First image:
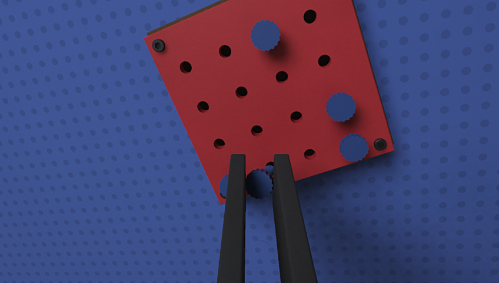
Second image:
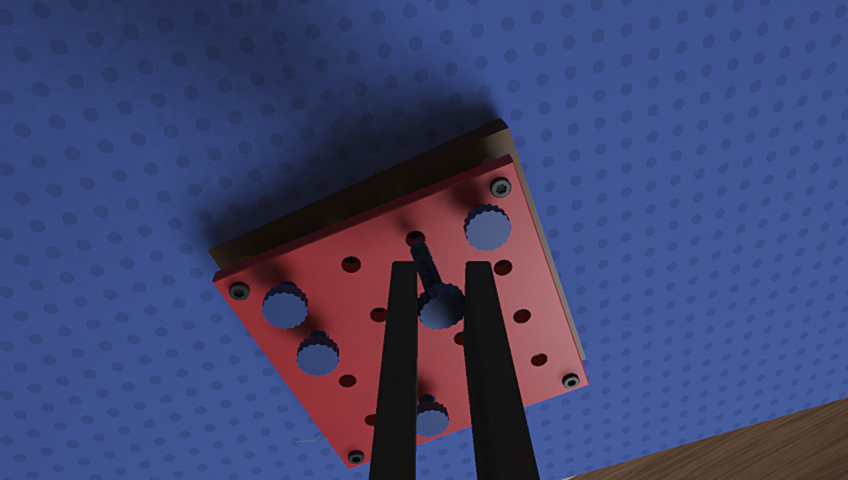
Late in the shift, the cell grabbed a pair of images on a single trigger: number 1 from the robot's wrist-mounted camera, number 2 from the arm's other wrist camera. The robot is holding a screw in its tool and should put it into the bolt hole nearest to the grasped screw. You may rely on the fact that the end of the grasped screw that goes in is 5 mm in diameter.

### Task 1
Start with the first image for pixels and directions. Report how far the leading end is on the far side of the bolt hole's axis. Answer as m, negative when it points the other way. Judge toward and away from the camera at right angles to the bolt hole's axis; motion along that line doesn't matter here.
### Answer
0.000
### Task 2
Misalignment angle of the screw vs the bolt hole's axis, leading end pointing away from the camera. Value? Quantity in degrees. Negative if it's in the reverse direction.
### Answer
+8
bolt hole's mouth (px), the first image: (271, 166)
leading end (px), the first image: (270, 170)
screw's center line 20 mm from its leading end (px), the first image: (260, 182)
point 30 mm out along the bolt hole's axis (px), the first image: (268, 196)
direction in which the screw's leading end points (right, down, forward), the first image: [0.25, -0.17, 0.95]
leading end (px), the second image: (418, 248)
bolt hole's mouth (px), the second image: (415, 239)
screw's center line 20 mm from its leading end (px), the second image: (438, 300)
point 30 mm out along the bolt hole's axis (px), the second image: (426, 304)
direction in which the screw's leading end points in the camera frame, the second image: [-0.25, -0.61, 0.75]
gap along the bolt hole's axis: 0.004 m
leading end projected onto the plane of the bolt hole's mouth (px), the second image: (417, 240)
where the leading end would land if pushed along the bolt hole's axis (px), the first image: (270, 166)
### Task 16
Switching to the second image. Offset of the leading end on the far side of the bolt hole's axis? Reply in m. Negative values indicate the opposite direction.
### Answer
0.000
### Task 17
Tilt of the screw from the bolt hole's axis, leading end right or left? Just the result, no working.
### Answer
left
